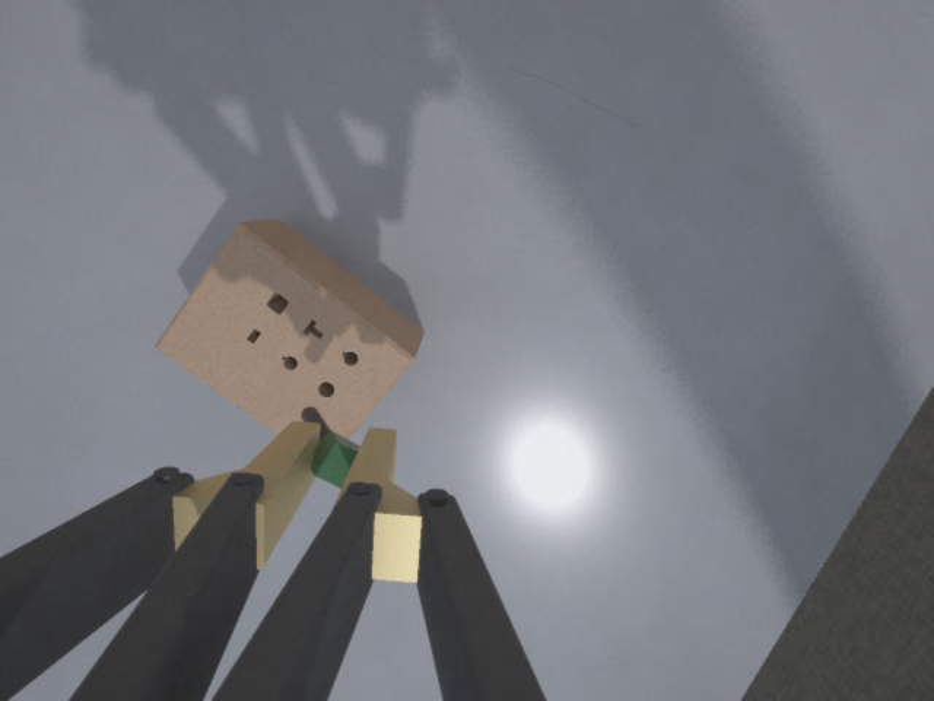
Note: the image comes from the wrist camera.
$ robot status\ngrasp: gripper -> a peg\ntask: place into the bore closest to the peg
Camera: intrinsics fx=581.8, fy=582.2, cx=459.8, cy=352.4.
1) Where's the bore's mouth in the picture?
[326, 389]
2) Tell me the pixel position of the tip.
[309, 414]
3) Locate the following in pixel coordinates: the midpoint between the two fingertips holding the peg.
[343, 450]
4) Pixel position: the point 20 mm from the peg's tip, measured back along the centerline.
[325, 439]
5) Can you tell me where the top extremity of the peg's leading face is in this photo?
[309, 406]
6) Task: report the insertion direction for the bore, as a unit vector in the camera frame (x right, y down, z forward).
[0.02, -0.25, 0.97]
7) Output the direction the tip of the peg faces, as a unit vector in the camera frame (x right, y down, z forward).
[-0.44, -0.25, 0.86]
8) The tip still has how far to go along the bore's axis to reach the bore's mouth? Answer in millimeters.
23.6 mm
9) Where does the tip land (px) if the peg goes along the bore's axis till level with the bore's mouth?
[328, 390]
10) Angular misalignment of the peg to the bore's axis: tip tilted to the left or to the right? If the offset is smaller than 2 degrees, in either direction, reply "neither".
Left
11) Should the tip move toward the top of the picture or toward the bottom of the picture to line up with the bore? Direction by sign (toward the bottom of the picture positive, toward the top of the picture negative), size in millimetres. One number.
-0.2
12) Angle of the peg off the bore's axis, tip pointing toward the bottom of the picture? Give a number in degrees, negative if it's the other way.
-1
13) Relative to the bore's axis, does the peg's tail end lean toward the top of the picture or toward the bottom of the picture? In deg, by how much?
1 degree down
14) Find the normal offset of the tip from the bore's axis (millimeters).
0.7
